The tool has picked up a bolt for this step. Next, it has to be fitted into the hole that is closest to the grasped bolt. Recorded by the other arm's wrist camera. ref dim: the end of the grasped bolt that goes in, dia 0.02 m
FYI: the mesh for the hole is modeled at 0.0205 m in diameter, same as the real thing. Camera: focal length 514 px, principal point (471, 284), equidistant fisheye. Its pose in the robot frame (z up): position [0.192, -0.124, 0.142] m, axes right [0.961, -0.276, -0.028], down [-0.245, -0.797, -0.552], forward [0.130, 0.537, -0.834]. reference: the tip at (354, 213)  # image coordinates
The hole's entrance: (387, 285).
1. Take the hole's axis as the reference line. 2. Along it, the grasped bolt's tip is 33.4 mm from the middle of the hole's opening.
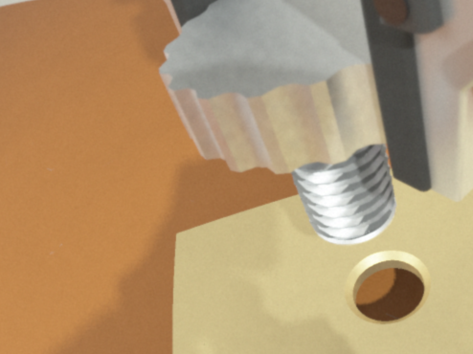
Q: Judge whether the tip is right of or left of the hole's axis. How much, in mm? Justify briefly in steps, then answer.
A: Tip at (354, 213), hole at (387, 285)
Gap along the axis ≈ 33.4 mm
Pushed straight in, it lands at (379, 294)
Its miss has a component of 9.7 px left
Scale that way ≈ 3.62 px/mm
Offset = 9.7 / 3.62 = 2.7 mm
Answer: 2.7 mm left
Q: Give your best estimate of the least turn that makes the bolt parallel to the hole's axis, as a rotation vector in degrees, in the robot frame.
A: [0, 0, 0]
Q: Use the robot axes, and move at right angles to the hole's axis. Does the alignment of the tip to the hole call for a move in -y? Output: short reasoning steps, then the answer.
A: Move right ≈ 2.7 mm, along [1.00, 0.07, 0.00]
Move away from the camera ≈ 1.9 mm, along [-0.07, 1.00, 0.00]
y: 2.7 × 0.07 + 1.9 × 1.0 = 2.1 mm
Answer: no
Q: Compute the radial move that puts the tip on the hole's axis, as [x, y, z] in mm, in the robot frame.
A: [2.6, 2.1, 0.0]
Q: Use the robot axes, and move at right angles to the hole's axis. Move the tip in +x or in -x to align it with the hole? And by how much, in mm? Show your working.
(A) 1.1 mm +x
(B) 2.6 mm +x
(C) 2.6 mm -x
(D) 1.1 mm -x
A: Move right ≈ 2.7 mm, along [1.00, 0.07, 0.00]
Move away from the camera ≈ 1.9 mm, along [-0.07, 1.00, 0.00]
x: 2.7 × 1.0 + 1.9 × -0.07 = 2.6 mm
Answer: B
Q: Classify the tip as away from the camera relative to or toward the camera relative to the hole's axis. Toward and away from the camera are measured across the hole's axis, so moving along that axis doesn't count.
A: toward
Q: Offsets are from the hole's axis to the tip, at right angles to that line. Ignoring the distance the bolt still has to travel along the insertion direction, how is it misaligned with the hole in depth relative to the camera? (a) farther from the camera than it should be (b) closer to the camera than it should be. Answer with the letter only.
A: b
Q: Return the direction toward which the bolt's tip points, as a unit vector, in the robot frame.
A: [0.00, -0.01, -1.00]
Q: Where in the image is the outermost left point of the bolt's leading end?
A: (315, 225)
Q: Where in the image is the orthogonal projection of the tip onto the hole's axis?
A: (363, 203)
